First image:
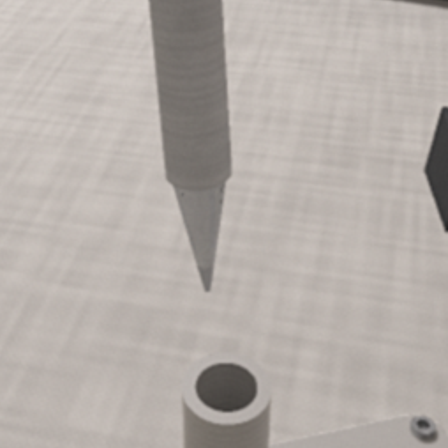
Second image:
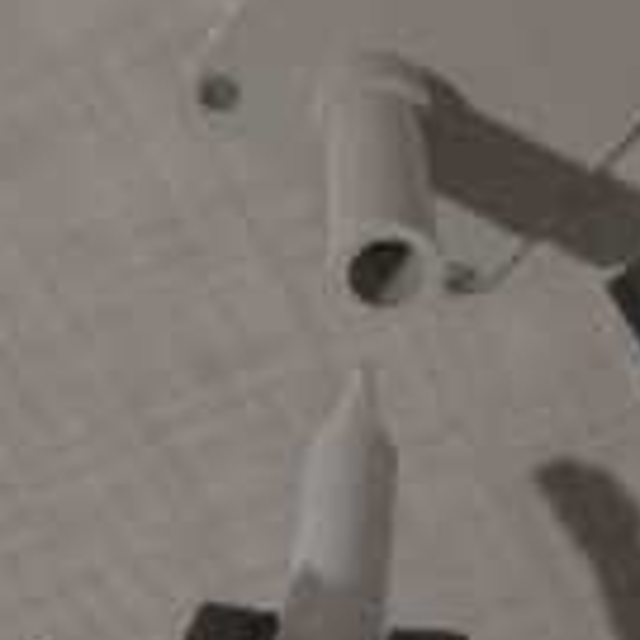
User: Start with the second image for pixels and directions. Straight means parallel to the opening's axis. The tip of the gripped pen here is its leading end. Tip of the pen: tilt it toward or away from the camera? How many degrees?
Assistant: Toward, 2.3°
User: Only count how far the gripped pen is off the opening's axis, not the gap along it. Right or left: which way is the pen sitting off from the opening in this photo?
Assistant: left
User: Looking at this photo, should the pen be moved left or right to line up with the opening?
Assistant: It should be moved right.
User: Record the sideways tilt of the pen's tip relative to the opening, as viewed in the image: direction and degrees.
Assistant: Right, 5.4°
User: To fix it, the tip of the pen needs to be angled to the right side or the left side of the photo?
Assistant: It needs to be angled to the left side.
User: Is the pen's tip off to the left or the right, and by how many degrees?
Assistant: The right, 5.4°
